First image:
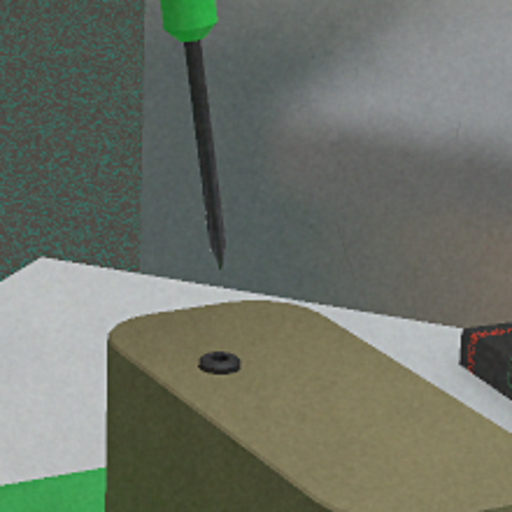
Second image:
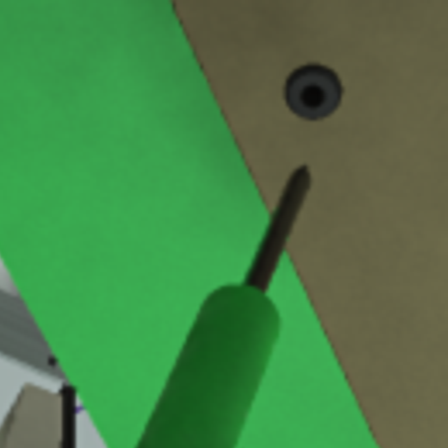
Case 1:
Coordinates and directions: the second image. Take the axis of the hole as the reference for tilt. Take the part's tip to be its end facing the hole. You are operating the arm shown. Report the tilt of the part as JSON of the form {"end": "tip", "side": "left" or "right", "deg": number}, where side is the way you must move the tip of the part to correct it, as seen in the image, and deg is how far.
{"end": "tip", "side": "left", "deg": 9}
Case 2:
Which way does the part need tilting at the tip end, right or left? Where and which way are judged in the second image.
Left
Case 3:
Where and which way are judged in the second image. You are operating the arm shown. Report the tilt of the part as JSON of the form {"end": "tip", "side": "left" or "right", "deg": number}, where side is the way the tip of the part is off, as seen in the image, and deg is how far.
{"end": "tip", "side": "right", "deg": 9}
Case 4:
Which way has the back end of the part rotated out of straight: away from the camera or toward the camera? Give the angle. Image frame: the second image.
Toward the camera, 5°
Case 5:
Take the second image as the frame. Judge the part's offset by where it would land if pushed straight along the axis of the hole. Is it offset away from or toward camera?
Away
